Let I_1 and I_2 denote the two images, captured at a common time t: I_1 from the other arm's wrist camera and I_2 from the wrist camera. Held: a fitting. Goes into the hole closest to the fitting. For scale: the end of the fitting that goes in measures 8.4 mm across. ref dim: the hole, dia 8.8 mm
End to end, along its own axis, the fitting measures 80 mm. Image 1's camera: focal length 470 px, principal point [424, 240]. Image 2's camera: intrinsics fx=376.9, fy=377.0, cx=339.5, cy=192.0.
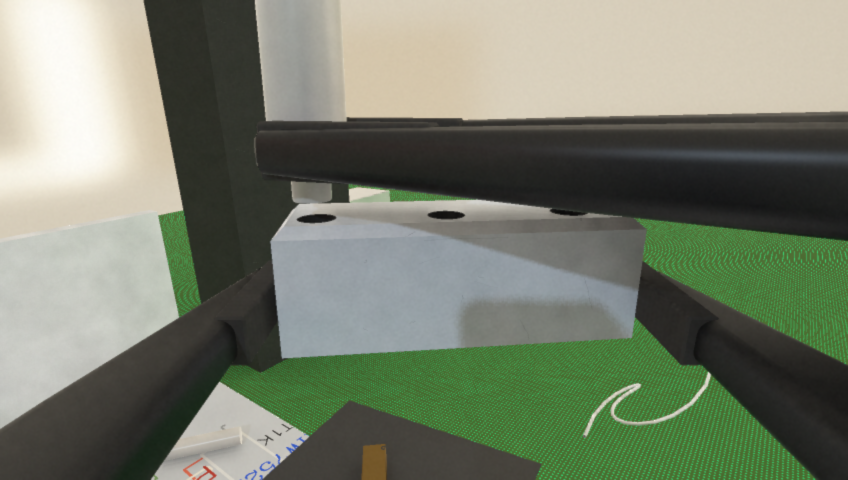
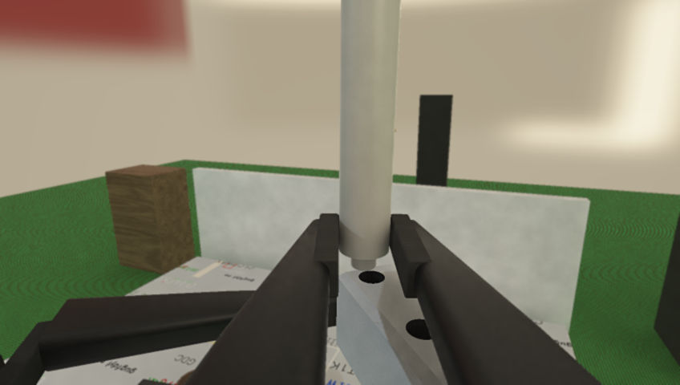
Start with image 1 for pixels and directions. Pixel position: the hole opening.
[316, 218]
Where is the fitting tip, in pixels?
[312, 199]
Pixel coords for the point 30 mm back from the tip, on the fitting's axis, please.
[302, 50]
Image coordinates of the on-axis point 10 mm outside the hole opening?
[313, 174]
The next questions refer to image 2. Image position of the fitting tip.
[363, 264]
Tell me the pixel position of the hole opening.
[371, 276]
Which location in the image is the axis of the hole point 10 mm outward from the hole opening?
[372, 249]
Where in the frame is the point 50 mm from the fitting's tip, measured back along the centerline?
[367, 107]
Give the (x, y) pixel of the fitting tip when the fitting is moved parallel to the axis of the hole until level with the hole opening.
[363, 278]
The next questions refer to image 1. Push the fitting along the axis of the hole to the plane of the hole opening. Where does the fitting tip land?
[314, 221]
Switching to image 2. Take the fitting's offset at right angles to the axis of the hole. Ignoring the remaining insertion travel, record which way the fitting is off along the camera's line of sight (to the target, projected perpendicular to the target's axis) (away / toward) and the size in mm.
Toward, 1 mm
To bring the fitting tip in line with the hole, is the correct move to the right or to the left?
Right
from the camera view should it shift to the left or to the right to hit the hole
to the right
